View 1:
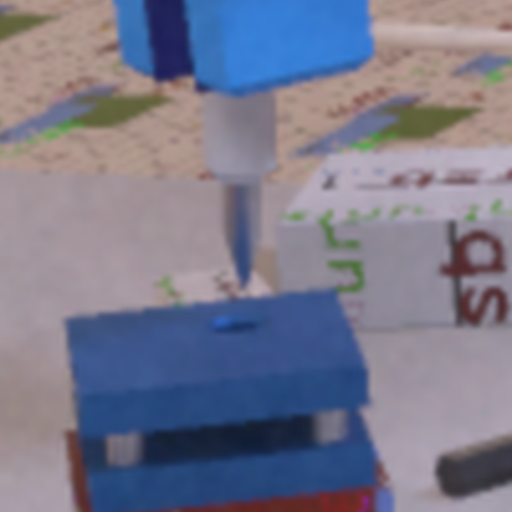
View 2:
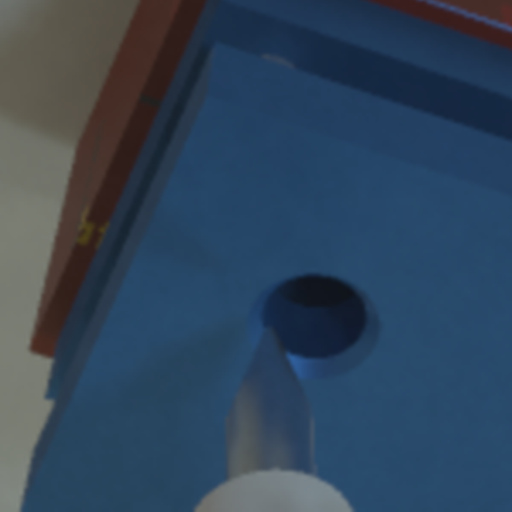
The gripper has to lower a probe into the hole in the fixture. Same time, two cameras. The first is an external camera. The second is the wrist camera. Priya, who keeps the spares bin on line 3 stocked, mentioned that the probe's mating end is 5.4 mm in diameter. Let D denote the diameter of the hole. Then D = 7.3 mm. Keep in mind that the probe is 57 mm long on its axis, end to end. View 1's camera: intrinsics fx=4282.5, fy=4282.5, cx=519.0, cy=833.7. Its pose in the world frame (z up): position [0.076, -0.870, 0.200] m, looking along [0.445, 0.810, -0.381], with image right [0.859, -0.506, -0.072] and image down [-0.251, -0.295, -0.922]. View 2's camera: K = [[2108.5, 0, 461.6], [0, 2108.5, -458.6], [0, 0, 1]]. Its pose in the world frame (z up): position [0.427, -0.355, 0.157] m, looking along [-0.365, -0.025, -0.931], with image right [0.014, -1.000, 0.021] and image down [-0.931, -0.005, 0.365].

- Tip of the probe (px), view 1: (244,289)
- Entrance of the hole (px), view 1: (236,323)
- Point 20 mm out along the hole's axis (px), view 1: (222,182)
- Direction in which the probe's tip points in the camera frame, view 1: [0.00, 0.91, 0.42]
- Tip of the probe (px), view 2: (269,331)
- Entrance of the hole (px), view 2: (313,326)
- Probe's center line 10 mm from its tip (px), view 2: (270,441)
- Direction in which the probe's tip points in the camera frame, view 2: [-0.09, -0.33, 0.94]
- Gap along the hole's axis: 3.7 mm
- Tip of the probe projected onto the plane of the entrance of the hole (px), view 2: (272,292)
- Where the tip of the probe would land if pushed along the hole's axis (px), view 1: (246,315)

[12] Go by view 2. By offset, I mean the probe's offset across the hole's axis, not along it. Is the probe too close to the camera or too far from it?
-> Too close

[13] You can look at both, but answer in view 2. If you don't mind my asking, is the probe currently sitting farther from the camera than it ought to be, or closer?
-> closer

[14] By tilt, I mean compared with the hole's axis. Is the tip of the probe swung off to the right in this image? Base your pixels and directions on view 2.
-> No.

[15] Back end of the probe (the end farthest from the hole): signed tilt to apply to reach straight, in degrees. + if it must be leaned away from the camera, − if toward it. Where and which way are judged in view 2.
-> 3°

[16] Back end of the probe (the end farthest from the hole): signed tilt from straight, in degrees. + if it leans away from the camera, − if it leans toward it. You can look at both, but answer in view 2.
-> -3°

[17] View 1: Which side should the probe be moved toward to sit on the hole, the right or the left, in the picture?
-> left

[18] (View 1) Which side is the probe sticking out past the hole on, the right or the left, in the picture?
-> right
